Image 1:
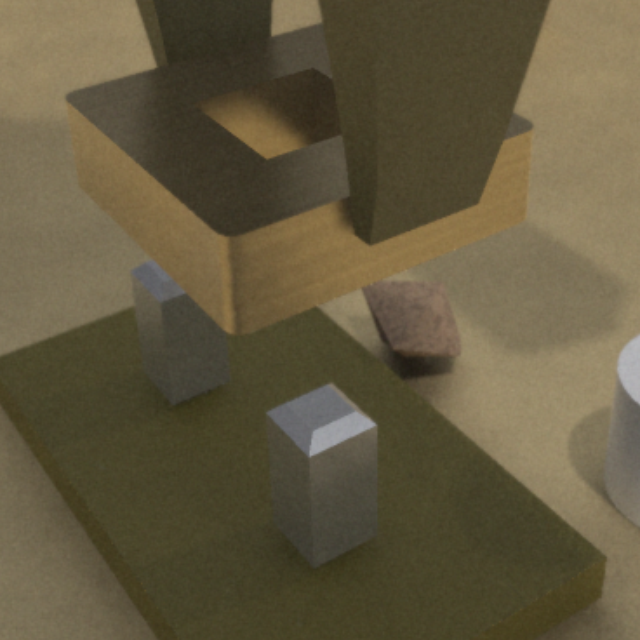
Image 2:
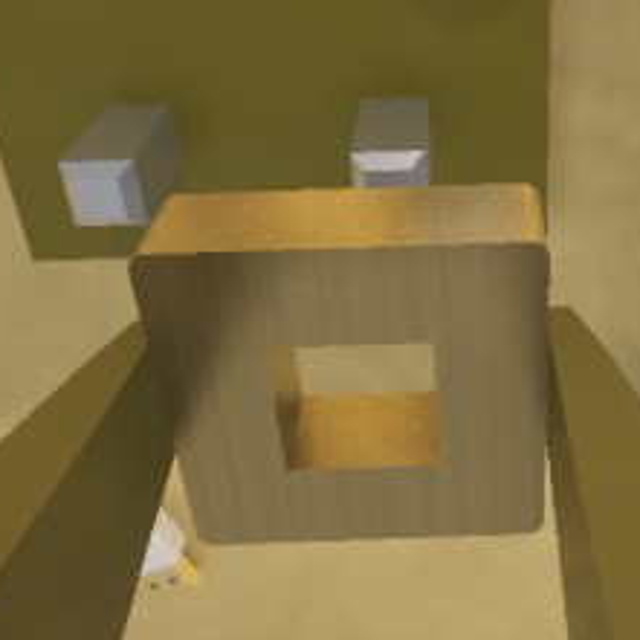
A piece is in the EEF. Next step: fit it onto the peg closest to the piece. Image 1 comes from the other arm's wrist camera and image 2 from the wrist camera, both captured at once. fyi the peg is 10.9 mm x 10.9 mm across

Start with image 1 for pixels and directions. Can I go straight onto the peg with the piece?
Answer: Yes. It's lined up and straight, so guide it straight on.
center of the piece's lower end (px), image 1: (295, 200)
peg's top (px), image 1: (320, 407)
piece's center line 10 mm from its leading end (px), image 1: (292, 125)
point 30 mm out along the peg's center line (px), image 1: (313, 216)
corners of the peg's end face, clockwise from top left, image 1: (285, 403), (327, 384), (356, 411), (312, 431)
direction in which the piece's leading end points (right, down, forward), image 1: [0.02, 0.85, 0.53]
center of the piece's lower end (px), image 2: (366, 338)
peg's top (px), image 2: (389, 191)
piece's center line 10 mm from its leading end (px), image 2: (358, 396)
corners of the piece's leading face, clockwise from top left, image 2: (160, 193), (539, 181), (535, 457), (222, 468)
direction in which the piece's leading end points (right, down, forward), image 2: [-0.02, -0.49, 0.87]
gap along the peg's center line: 33 mm
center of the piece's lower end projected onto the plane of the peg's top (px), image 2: (384, 202)
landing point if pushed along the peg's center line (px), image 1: (305, 409)

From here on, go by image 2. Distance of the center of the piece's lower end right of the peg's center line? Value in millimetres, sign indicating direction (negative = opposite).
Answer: 0
